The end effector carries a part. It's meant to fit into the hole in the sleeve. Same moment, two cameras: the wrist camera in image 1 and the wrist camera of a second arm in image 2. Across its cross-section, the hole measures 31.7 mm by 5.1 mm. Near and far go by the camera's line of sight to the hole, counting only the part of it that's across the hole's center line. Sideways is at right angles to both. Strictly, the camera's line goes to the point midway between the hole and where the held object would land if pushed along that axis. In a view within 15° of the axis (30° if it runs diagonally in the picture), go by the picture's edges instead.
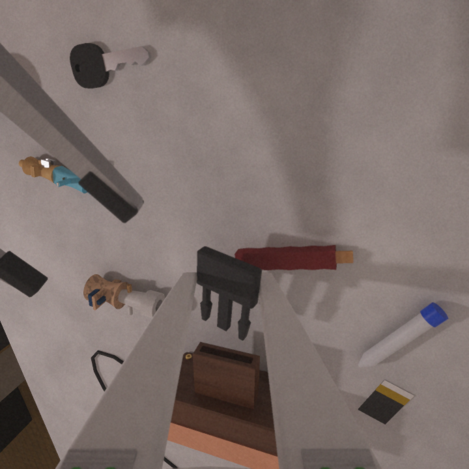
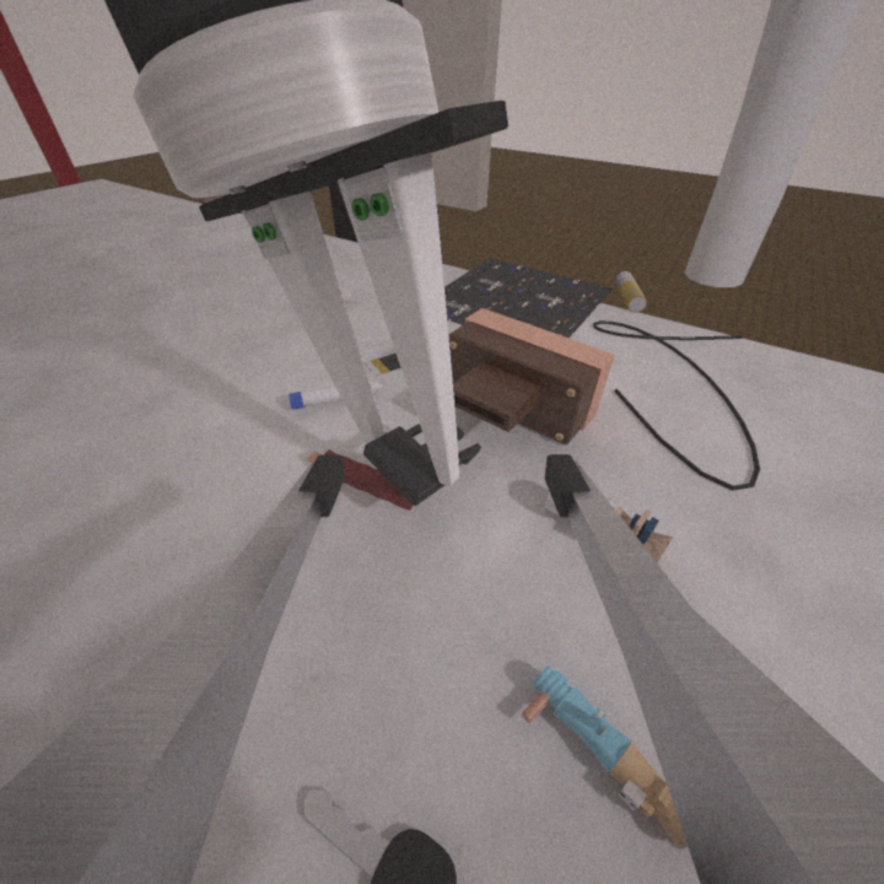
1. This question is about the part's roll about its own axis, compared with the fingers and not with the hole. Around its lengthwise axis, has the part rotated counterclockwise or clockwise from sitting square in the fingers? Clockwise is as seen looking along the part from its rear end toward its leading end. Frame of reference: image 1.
Clockwise
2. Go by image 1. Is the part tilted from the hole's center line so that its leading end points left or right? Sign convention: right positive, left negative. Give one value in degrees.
-3.7
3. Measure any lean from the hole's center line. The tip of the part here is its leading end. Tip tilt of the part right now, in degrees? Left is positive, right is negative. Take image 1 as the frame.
+3.7°
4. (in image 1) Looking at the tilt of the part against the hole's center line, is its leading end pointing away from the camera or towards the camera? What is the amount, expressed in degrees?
6.5° away
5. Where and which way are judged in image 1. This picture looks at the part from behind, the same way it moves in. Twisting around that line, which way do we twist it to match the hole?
Counterclockwise.
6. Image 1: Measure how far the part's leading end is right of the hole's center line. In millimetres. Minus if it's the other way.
-1.1
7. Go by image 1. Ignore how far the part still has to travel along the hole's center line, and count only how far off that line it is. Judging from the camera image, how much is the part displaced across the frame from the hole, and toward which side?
1.1 mm toward the left
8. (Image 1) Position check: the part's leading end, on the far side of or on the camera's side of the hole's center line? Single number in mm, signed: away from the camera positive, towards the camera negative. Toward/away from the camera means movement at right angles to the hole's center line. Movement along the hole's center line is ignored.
+1.9
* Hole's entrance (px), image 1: (226, 354)
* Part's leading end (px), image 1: (223, 327)
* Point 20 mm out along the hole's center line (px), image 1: (225, 326)
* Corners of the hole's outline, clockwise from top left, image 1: (202, 345), (253, 357), (251, 364), (199, 351)
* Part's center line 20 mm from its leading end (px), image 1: (225, 299)
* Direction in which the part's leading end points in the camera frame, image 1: [-0.07, 0.87, 0.49]
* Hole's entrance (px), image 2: (477, 409)
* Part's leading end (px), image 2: (459, 431)
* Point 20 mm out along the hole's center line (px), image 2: (454, 430)
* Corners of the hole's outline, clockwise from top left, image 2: (452, 394), (504, 418), (503, 426), (452, 401)
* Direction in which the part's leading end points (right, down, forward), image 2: [0.68, -0.42, 0.59]
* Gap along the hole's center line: 18.1 mm
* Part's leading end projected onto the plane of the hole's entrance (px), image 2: (480, 413)
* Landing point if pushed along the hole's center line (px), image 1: (224, 352)
